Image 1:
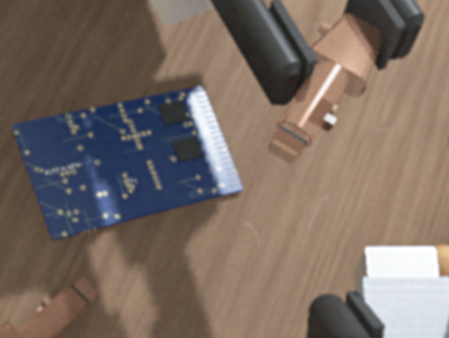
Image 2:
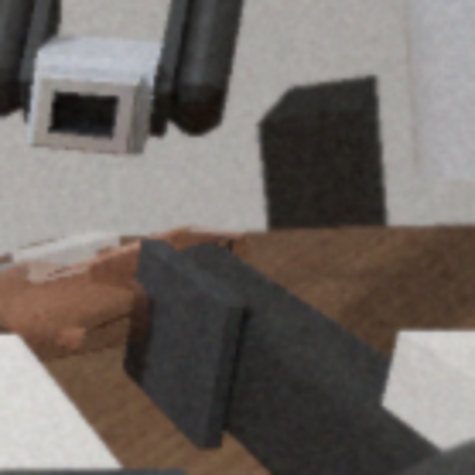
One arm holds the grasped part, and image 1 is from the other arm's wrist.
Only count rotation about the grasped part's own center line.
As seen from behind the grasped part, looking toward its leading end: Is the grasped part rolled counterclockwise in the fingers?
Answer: yes

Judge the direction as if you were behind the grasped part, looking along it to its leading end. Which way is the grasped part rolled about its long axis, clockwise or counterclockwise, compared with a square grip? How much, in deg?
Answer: counterclockwise, 10 degrees
